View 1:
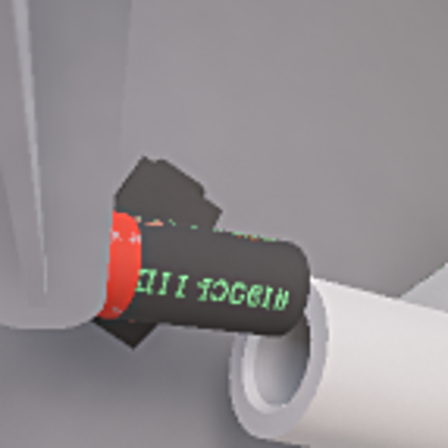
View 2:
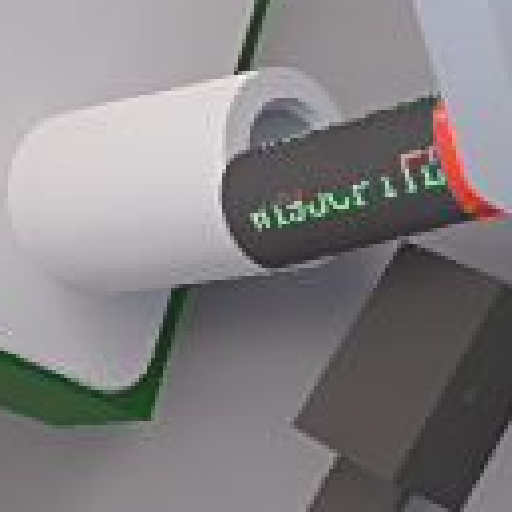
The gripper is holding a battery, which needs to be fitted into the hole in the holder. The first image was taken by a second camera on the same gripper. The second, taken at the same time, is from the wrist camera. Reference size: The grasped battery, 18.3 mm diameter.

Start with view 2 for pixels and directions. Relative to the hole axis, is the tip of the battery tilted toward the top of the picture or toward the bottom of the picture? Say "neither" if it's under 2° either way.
Down
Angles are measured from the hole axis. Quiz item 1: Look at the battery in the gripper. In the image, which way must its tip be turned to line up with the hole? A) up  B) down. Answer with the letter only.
A
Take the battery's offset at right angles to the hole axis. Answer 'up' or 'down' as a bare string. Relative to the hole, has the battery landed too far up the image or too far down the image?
down
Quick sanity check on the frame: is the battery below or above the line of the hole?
Below
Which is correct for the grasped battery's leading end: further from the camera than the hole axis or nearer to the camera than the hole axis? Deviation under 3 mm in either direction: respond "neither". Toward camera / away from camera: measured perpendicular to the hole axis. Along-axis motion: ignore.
Nearer
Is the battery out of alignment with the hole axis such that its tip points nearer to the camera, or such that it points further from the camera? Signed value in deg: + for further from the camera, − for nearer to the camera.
-4
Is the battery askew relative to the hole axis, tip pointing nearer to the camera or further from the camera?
Nearer
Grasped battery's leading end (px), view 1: (281, 289)
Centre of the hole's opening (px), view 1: (274, 355)
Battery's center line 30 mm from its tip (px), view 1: (142, 269)
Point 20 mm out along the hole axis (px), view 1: (182, 335)
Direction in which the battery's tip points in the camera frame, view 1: [0.91, 0.10, 0.39]
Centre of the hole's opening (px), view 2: (297, 166)
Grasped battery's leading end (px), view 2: (262, 210)
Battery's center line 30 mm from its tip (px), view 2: (437, 162)
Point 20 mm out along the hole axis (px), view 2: (404, 147)
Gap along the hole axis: 1 mm
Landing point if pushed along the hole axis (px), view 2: (256, 211)
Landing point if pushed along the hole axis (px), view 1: (285, 290)
